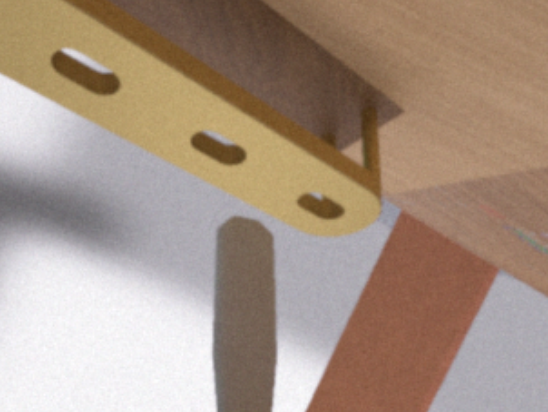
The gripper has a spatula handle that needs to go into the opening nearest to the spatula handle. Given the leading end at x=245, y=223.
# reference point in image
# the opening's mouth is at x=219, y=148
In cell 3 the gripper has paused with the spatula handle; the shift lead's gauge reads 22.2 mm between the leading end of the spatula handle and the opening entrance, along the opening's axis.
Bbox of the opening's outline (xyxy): [190, 130, 247, 165]
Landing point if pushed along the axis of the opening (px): x=247, y=145
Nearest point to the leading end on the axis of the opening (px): x=215, y=226
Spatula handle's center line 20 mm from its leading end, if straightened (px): x=242, y=301

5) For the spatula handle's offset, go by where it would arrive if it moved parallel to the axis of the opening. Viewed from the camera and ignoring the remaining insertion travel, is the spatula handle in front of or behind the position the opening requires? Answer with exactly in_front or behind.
in_front

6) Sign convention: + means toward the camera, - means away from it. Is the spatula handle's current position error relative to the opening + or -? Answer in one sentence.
The error is +.

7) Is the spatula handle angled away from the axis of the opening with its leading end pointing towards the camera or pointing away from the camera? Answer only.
Away

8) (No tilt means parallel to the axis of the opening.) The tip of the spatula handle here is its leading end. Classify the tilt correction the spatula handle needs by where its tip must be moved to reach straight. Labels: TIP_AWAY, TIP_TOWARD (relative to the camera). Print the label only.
TIP_TOWARD

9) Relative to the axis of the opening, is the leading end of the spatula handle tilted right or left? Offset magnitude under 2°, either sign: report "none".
none

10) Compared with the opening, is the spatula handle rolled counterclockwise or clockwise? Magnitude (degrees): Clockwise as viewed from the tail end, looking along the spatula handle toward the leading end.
25° counterclockwise

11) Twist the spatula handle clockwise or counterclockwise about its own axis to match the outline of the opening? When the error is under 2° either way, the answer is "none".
Clockwise
